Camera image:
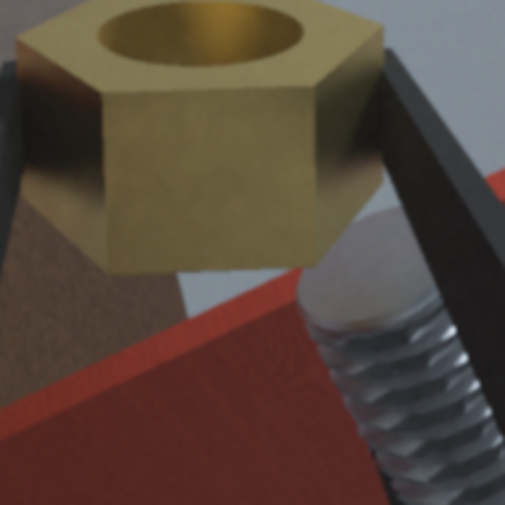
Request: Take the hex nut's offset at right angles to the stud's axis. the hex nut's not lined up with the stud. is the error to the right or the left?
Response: to the left
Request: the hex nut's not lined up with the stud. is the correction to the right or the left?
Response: to the right
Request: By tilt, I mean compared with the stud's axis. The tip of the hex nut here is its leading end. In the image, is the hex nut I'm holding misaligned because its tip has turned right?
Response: No
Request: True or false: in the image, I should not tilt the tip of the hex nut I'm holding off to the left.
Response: True
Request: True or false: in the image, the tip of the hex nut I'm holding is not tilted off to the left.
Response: False
